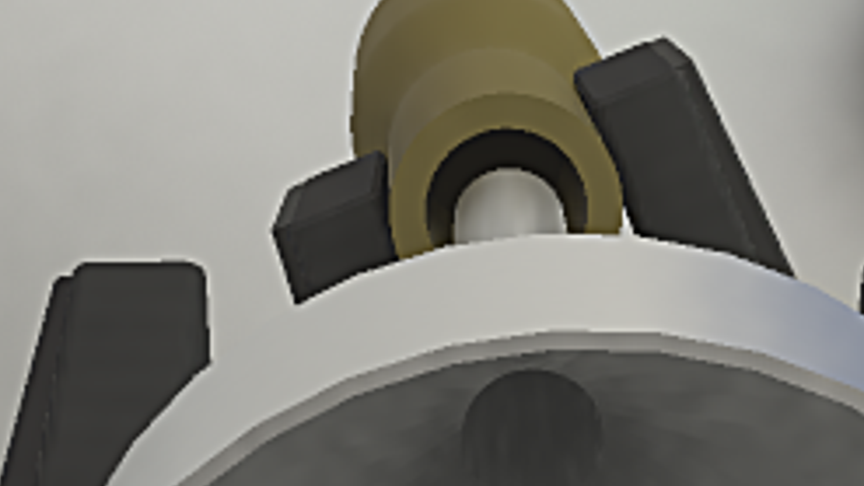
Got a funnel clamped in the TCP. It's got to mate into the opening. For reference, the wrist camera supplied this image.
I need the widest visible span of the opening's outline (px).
164 px
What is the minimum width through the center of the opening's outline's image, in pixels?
162 px
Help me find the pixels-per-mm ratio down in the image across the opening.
13.5
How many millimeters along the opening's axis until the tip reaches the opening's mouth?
Unclear when looking along the axis: probably 0 to 15 mm. A side view would help.
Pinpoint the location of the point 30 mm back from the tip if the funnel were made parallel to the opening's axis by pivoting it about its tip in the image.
(535, 329)
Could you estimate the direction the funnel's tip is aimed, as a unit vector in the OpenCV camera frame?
[-0.02, -0.15, 0.99]
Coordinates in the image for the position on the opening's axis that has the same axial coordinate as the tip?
(509, 223)
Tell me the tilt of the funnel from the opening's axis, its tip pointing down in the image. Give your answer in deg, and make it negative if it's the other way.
-10
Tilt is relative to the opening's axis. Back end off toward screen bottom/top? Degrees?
Toward screen bottom, 10°
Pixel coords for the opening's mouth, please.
(506, 210)
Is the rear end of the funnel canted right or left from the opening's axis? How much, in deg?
Left, 1°
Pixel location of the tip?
(508, 221)
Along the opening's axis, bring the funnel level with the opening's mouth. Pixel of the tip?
(505, 208)
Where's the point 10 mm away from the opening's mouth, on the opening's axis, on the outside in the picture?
(514, 240)
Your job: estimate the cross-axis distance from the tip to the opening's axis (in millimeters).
0.2 mm
